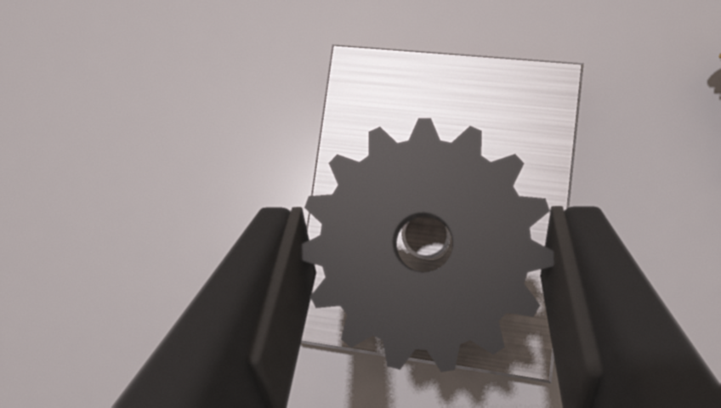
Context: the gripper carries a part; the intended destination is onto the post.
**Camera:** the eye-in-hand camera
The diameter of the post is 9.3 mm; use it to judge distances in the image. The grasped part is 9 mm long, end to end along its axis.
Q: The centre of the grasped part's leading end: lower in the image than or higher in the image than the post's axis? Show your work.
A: Leading end at (424, 244), post at (425, 233)
Gap along the axis ≈ 6.6 mm
Pushed straight on, it lands at (425, 245)
Its miss has a component of 11.5 px down in the image
Scale that way ≈ 5.36 px/mm
Offset = 11.5 / 5.36 = 2.1 mm
Answer: Lower
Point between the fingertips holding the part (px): (424, 240)
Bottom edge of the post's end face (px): (426, 254)
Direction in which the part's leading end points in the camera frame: [0.15, 0.10, 0.98]
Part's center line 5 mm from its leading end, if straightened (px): (423, 243)
